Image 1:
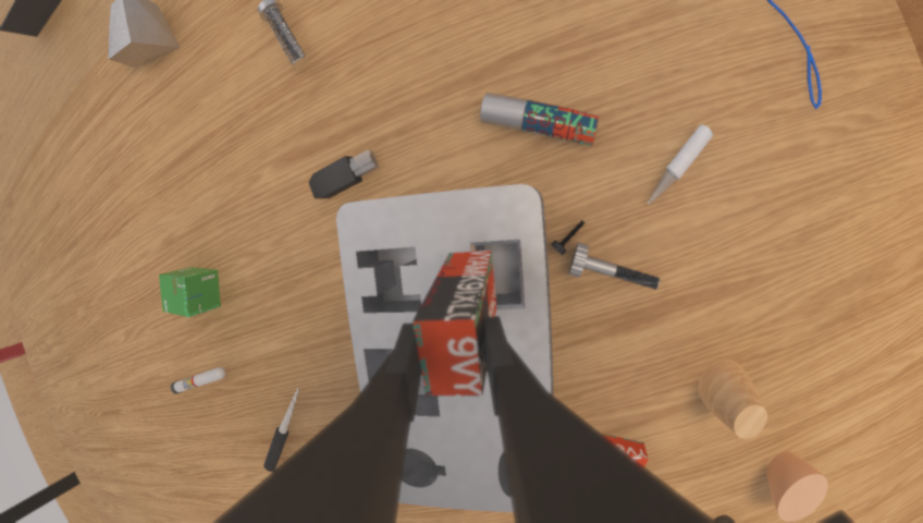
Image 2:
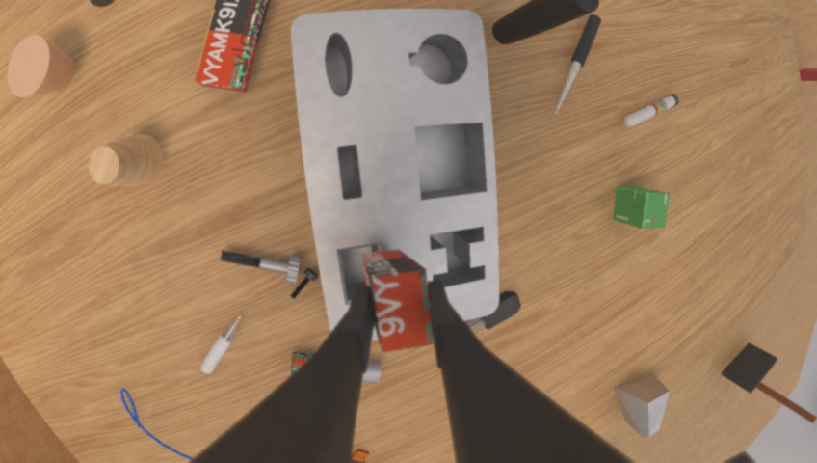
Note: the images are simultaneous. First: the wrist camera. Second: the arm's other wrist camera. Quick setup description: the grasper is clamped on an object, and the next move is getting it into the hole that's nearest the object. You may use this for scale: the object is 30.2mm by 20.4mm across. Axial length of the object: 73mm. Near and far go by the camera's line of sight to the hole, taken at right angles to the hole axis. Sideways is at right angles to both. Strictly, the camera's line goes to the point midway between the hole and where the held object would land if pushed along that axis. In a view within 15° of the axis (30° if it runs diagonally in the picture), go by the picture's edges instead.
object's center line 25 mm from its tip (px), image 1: [466, 301]

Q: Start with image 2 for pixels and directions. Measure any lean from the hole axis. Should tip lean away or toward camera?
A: toward

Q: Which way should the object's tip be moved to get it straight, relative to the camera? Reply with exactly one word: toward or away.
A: toward
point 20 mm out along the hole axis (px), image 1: [491, 283]
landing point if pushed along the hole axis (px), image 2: [380, 271]

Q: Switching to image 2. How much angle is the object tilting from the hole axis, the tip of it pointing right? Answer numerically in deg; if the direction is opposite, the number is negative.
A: 0.5
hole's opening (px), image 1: [497, 275]
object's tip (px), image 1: [473, 281]
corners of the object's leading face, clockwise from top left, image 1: [449, 252], [491, 250], [496, 308], [456, 310]
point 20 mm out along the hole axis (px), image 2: [367, 287]
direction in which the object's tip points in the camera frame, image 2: [-0.14, -0.05, 0.99]

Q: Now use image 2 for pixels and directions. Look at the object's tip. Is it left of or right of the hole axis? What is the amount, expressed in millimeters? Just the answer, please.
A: right, 10 mm
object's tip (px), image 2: [383, 277]
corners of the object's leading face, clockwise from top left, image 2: [362, 253], [398, 248], [404, 301], [369, 306]
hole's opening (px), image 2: [362, 274]
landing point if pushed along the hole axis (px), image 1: [477, 277]

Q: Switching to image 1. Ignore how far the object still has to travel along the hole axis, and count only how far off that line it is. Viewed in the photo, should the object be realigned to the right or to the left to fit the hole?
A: Right

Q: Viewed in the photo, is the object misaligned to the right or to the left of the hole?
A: Left
